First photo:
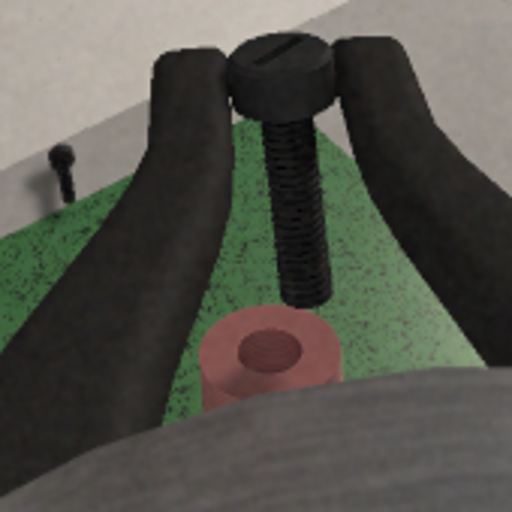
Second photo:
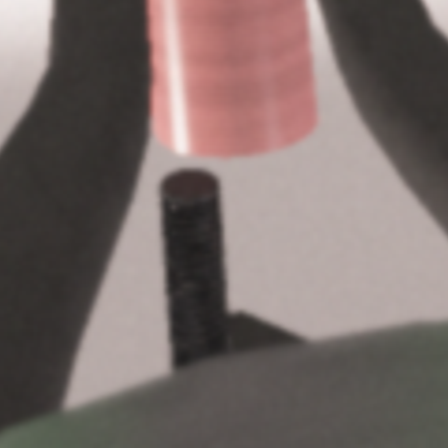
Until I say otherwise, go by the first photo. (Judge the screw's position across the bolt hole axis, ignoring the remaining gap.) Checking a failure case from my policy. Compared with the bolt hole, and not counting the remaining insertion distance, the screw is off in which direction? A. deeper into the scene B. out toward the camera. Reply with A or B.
A

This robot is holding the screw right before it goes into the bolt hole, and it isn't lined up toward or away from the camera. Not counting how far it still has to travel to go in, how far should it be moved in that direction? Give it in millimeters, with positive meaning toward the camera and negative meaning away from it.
+2 mm

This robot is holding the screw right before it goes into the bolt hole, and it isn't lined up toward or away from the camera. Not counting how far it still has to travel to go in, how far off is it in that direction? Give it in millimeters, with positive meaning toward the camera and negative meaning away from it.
-2 mm

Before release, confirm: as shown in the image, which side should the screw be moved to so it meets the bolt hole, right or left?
Left

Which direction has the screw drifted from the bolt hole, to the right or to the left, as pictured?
It has drifted to the right.

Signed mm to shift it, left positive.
4 mm

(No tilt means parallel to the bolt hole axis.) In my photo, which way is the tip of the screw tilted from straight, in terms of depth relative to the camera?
Toward the camera

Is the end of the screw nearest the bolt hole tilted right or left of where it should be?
right

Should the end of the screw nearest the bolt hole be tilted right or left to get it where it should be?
left

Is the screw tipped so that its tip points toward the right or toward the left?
Its tip points toward the right.
